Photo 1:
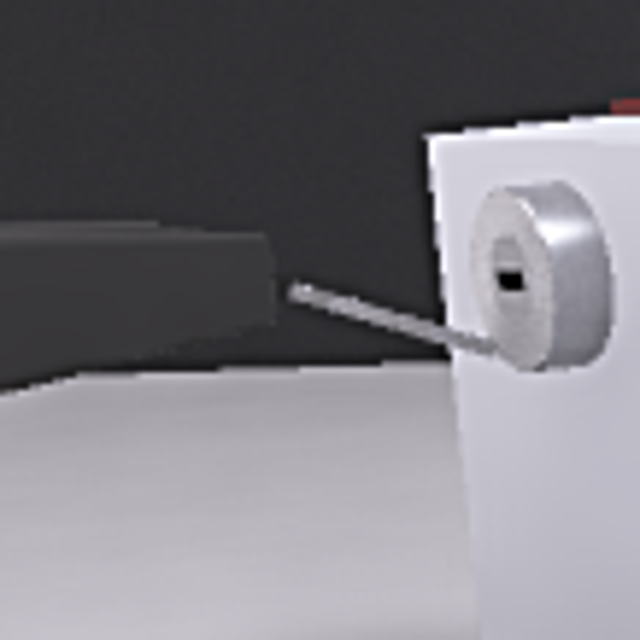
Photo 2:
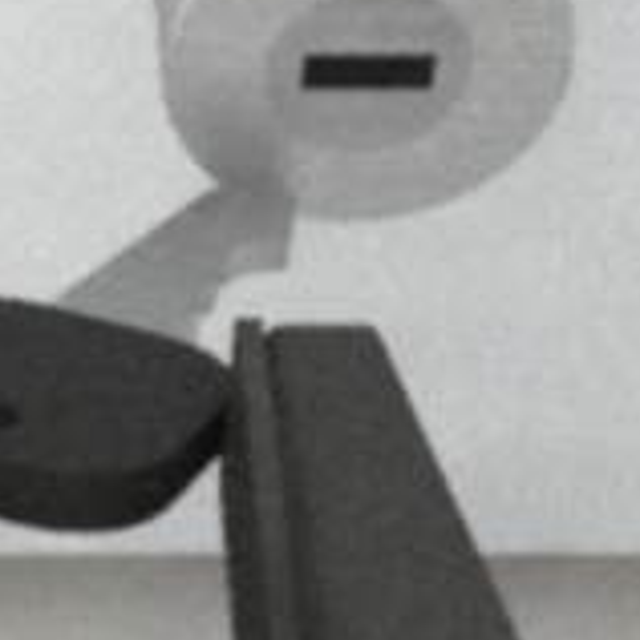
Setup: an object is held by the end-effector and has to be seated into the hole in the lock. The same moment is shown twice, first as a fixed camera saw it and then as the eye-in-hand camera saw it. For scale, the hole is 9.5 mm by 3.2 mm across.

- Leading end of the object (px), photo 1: [496, 351]
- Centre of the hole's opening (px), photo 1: [510, 280]
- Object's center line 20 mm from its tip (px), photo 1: [373, 314]
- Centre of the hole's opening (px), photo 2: [368, 71]
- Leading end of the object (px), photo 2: [278, 204]
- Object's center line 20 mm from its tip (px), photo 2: [181, 282]
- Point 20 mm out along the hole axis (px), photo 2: [407, 258]
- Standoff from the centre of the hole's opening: 1.2 mm
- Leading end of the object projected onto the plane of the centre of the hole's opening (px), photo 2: [276, 194]
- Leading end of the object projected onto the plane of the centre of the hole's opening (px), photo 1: [503, 350]
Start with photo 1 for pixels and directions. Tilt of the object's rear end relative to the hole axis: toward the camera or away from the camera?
Away
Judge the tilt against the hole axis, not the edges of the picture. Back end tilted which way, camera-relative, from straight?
Away from the camera.
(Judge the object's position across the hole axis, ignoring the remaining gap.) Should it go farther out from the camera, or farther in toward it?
Farther in toward the camera, 6.8 mm.
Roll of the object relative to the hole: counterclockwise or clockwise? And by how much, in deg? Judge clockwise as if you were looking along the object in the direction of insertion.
0 degrees
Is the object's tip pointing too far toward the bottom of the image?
Yes
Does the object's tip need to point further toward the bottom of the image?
No
